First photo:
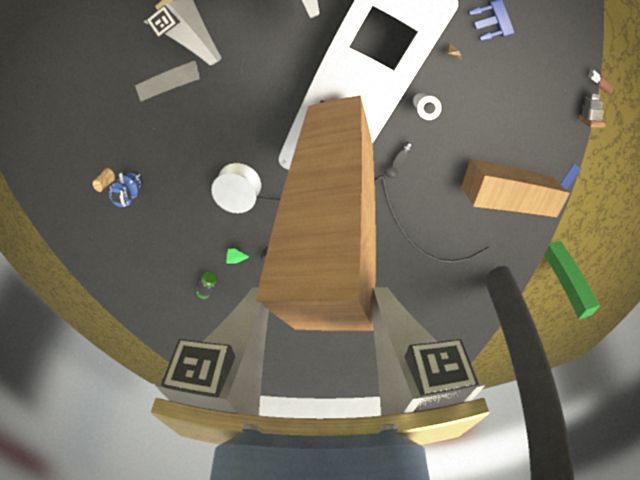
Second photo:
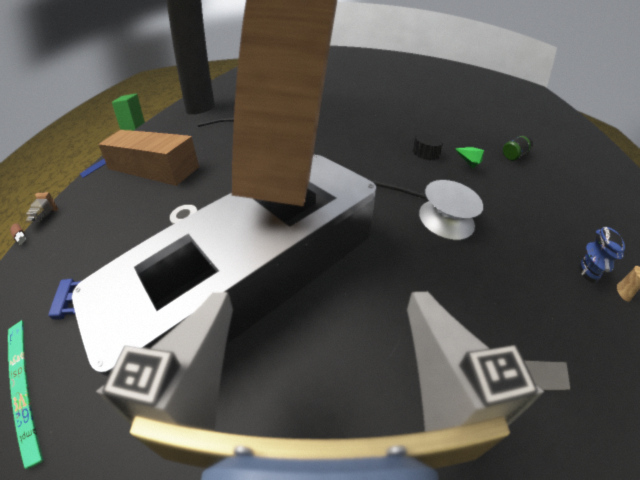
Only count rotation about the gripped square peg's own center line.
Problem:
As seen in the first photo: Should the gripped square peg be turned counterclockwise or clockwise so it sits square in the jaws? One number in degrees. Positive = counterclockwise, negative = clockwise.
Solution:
-18.1

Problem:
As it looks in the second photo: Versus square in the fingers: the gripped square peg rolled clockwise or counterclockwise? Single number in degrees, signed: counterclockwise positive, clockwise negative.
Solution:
18.1

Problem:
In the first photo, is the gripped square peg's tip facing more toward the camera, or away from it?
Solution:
away
